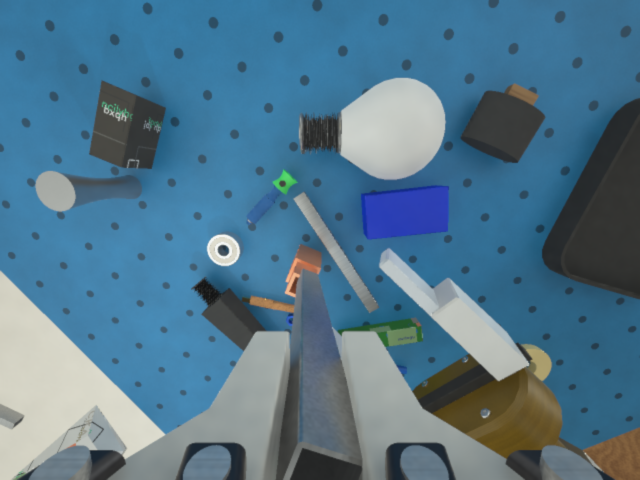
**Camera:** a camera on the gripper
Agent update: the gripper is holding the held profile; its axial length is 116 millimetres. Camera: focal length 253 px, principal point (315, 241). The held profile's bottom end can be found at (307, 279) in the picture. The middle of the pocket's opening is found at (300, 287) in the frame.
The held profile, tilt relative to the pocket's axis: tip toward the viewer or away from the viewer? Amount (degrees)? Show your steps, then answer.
If it were straight, the held profile would be seen about 23° from end-on
It's seen about 13° from end-on
Its rear end leans 23 - 13 = 10° toward the viewer, so its tip points away from the viewer
=> away, 10°

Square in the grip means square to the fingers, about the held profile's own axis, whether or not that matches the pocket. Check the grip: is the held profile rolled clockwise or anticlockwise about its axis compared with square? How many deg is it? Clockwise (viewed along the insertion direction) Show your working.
Across its tip, its midline runs from (299, 276) to (315, 282)
Square in the fingers, that would run from (298, 279) to (316, 279)
So it's rolled about 21° clockwise
=> clockwise, 21°

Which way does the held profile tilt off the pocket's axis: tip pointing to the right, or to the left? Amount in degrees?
left, 3°

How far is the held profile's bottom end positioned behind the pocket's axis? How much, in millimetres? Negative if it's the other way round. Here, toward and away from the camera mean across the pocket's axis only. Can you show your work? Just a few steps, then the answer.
Tip at (307, 279), pocket at (300, 287)
Gap along the axis ≈ 9.8 mm
Pushed straight in, it lands at (308, 272)
Its miss has a component of 15.8 px toward the viewer
Scale that way ≈ 1.48 px/mm
Offset = 15.8 / 1.48 = 10.7 mm
=> -10.7

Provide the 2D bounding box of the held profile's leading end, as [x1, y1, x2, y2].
[296, 268, 318, 289]

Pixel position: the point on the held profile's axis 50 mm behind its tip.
(309, 308)

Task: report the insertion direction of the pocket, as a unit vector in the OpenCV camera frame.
[0.03, -0.25, 0.97]

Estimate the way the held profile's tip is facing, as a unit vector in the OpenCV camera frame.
[-0.05, -0.08, 1.00]
